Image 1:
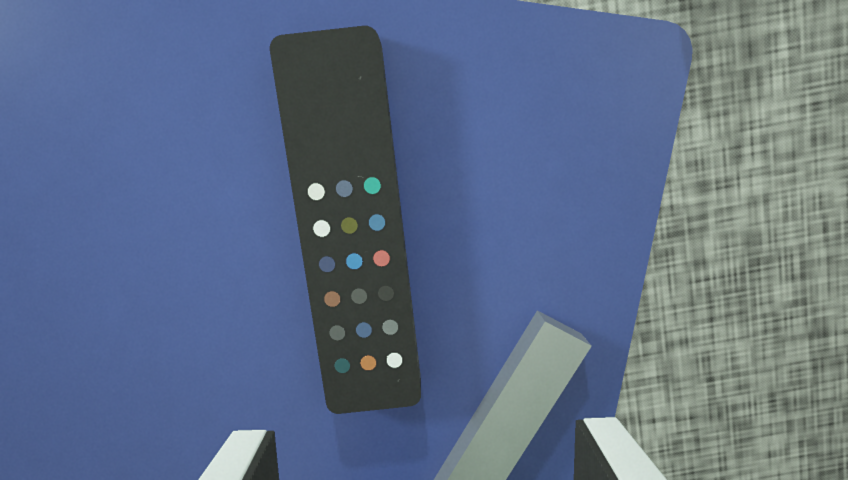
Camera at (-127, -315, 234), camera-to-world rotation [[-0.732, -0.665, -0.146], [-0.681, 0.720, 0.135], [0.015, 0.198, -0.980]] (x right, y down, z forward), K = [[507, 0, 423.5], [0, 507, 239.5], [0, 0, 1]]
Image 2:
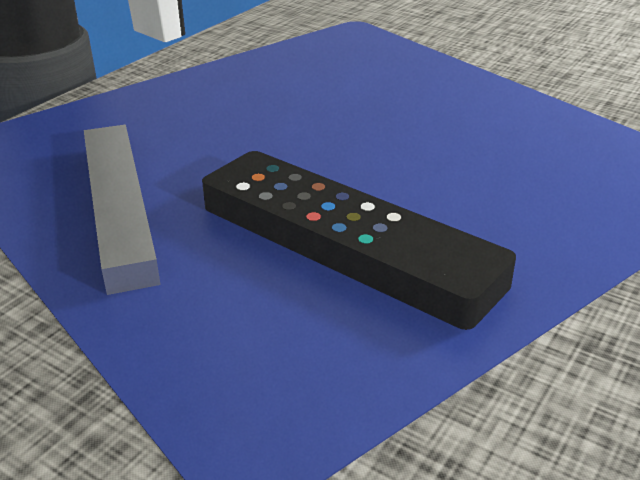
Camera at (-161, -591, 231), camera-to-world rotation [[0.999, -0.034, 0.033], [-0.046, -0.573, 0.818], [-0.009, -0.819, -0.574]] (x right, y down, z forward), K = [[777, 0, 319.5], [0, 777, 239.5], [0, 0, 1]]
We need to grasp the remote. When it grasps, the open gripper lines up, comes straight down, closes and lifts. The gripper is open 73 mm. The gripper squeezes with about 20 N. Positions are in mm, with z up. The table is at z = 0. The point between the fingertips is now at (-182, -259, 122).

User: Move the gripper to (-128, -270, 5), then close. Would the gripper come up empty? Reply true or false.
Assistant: false

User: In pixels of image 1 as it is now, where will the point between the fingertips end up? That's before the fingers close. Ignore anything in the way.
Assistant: (350, 213)

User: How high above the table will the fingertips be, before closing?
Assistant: 5 mm
